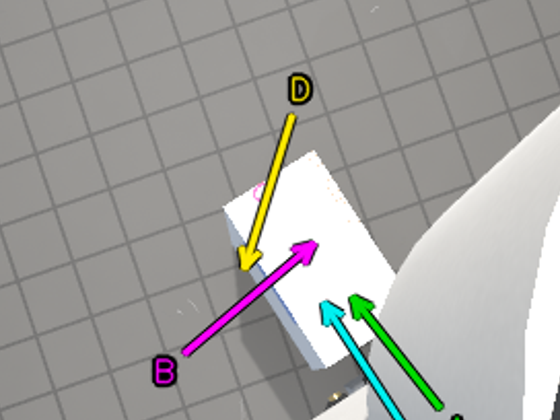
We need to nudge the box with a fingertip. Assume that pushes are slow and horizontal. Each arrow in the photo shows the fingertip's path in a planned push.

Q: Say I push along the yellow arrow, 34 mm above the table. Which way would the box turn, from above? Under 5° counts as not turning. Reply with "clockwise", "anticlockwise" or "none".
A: anticlockwise
